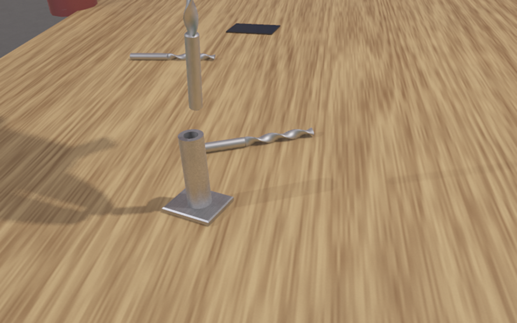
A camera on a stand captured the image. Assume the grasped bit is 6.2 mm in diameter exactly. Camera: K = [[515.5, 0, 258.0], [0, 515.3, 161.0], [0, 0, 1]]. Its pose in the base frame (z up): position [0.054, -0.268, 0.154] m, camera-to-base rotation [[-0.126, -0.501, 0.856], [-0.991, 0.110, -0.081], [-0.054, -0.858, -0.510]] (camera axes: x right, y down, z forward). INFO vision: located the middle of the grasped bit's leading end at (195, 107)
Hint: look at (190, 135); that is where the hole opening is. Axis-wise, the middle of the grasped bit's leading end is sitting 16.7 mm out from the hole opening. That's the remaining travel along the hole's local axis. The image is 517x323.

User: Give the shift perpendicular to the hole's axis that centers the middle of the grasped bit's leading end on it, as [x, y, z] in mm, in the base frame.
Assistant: [6.5, 4.3, 0.0]
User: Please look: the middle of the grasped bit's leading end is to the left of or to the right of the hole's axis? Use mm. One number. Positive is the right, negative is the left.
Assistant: +4
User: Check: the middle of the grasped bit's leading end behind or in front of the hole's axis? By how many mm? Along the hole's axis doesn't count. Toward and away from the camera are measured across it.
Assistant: in front, 7 mm
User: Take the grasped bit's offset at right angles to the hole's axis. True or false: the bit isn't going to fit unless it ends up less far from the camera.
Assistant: False
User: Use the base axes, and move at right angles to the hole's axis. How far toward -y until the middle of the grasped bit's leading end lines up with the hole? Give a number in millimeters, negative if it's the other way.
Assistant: -4
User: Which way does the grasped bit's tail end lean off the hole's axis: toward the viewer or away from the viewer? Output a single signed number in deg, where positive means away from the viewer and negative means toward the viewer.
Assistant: -7.4
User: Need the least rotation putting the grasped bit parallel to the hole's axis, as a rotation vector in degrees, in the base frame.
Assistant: [-4, 7, 0]
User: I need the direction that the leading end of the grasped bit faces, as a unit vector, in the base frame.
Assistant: [0.13, 0.06, -0.99]
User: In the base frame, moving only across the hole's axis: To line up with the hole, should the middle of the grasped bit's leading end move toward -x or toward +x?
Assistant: +x
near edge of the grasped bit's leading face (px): (196, 110)
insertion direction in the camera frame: [0.05, 0.86, 0.51]
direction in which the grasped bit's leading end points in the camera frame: [-0.03, 0.79, 0.61]
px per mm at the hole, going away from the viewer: 1.0
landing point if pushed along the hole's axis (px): (200, 140)
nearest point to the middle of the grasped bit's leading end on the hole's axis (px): (186, 102)
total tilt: 8.1°
